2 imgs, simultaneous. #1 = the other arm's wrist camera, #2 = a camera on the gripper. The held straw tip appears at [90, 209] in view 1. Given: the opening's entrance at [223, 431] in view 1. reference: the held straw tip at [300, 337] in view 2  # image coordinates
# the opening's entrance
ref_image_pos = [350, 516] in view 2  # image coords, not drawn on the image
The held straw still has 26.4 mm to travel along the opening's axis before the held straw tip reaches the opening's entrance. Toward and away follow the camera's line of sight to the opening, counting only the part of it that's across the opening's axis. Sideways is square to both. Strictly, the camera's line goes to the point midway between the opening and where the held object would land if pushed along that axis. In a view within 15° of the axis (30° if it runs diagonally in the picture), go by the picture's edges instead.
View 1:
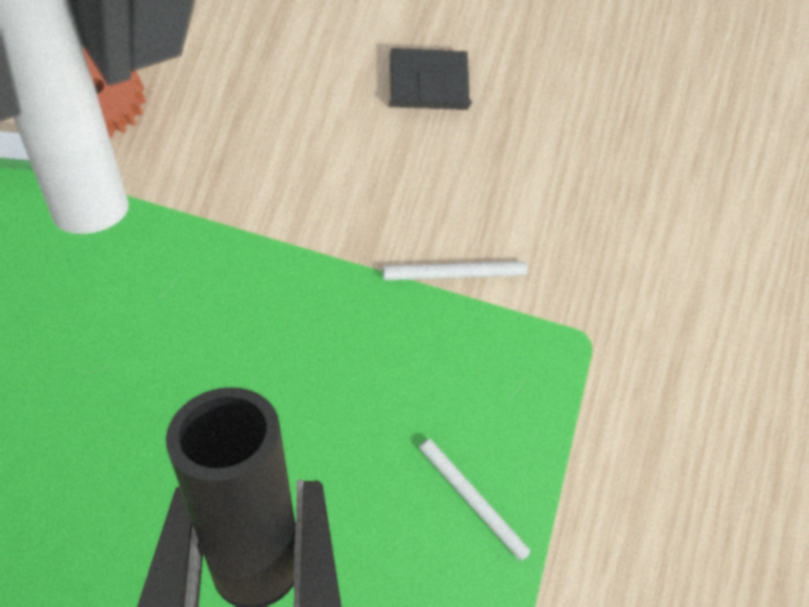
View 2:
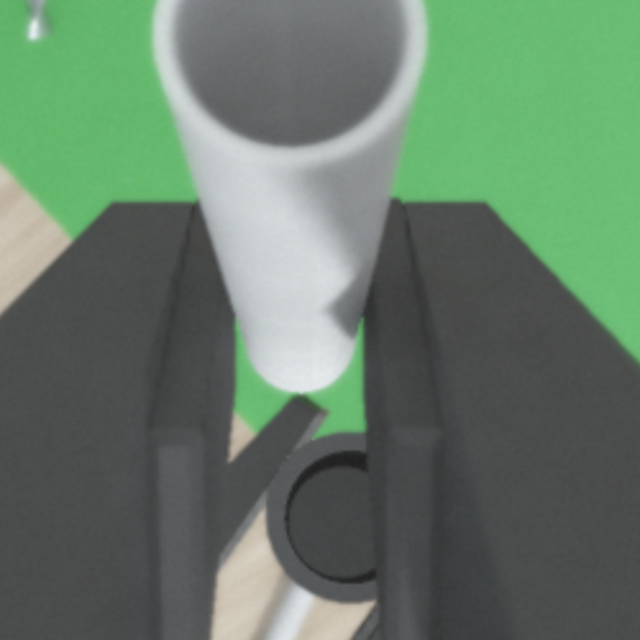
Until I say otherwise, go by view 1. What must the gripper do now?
Shift the held straw 6.1 mm right and 9.1 mm towards the camera. Then slide it straight in.
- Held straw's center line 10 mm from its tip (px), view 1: [58, 114]
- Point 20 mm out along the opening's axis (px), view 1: [191, 305]
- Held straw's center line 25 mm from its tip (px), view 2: [298, 280]
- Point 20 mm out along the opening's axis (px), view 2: [357, 512]
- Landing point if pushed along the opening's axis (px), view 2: [301, 375]
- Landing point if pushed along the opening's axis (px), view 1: [151, 388]
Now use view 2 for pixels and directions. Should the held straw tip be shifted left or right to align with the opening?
Right
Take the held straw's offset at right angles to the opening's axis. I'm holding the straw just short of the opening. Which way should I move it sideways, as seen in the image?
Right.
